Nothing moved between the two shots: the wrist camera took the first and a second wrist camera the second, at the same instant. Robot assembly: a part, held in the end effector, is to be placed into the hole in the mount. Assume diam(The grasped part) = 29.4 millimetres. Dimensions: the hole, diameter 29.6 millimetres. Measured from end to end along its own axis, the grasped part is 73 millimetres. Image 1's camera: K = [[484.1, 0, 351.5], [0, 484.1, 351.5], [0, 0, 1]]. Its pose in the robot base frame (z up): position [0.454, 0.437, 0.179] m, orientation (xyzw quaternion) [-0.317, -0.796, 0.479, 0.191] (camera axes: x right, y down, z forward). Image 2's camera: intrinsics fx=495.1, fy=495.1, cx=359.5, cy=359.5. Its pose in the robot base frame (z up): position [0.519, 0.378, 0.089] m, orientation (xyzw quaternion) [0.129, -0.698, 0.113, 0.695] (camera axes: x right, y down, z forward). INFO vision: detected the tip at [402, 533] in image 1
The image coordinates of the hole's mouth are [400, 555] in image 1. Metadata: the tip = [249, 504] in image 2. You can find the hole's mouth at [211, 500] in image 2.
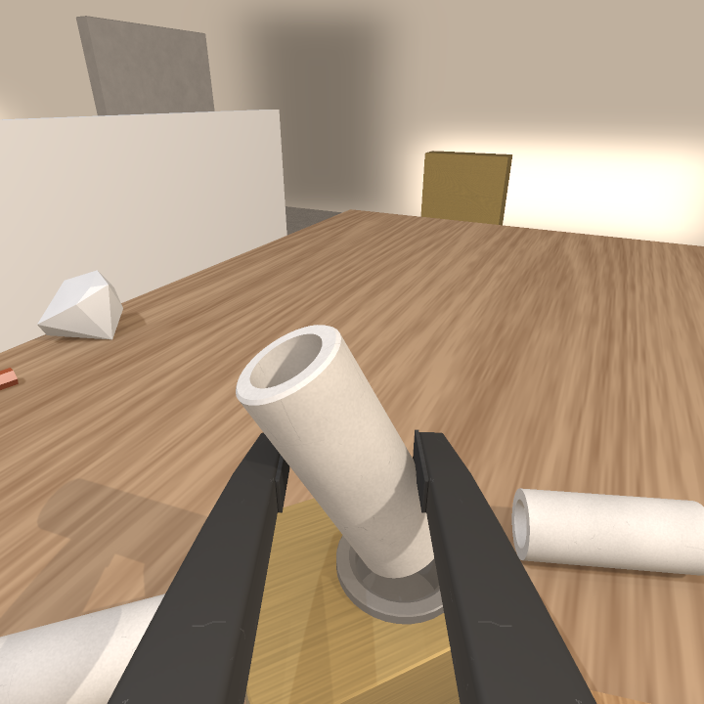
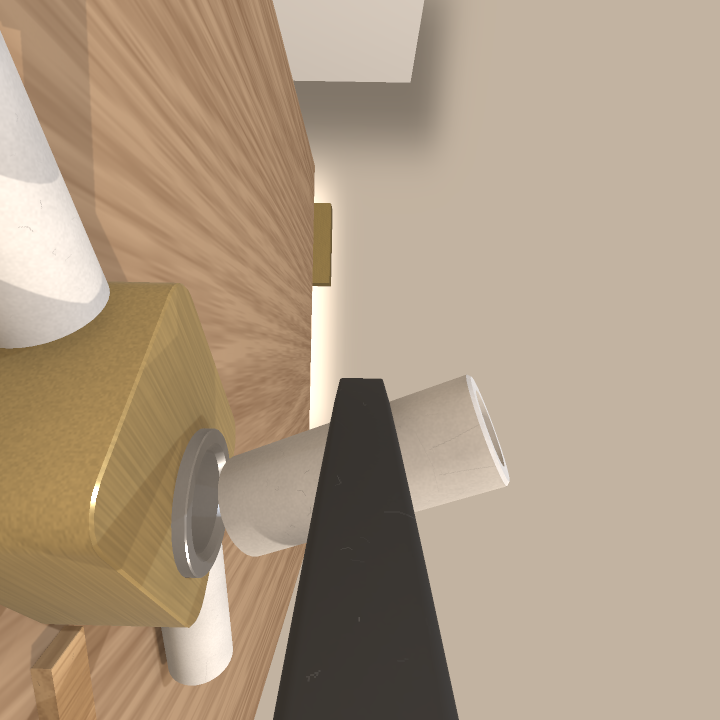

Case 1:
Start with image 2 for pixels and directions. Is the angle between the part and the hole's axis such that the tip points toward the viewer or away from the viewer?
Away
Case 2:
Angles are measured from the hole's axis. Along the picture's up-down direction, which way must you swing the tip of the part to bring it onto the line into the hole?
Upward
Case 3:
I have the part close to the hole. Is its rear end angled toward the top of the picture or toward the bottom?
Top
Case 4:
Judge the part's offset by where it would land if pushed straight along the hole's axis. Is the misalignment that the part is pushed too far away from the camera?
No
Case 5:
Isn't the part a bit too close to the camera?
Yes
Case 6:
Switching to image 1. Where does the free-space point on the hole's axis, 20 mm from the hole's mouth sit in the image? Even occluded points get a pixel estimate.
[403, 511]
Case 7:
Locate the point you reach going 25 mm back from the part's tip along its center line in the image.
[368, 483]
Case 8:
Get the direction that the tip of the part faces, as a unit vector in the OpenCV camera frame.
[0.44, 0.76, 0.48]
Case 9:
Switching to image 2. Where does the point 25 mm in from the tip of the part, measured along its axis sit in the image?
[324, 480]
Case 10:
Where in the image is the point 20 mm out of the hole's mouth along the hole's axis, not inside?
[279, 502]
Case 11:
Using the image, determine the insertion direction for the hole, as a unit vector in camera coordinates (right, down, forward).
[-1.00, -0.02, 0.01]
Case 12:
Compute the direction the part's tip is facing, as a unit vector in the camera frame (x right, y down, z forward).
[-0.90, 0.34, 0.27]
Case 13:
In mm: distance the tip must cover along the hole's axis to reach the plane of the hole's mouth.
12 mm
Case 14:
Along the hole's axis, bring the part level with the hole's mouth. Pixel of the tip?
[210, 503]
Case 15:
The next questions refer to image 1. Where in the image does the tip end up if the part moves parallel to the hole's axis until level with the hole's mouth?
[400, 558]
